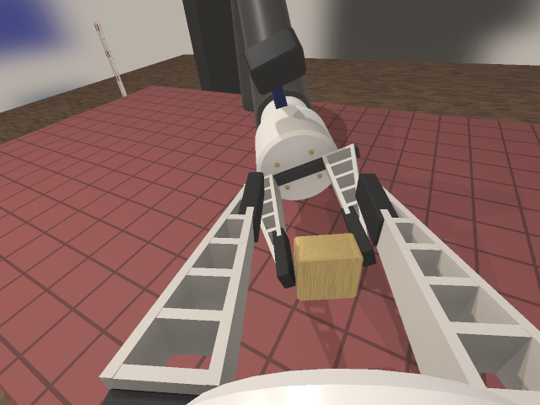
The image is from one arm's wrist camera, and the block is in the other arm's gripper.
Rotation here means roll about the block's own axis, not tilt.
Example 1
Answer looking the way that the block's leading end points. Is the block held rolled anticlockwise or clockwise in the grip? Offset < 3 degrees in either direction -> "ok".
Anticlockwise
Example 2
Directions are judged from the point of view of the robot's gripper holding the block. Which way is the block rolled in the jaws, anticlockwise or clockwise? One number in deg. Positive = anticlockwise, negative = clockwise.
18
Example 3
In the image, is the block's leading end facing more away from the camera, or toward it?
Toward
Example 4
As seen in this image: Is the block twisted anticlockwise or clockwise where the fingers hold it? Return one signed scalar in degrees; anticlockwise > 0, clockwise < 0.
-18
